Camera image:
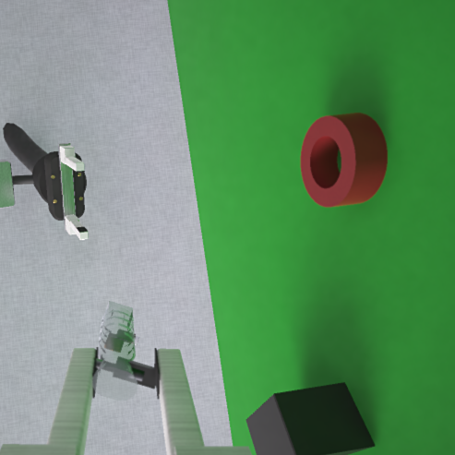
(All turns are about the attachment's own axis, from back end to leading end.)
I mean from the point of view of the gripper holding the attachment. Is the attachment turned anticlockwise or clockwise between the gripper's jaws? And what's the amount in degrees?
17.9° clockwise
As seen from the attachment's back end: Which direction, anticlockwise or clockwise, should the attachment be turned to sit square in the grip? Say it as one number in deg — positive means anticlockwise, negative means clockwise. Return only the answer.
17.9
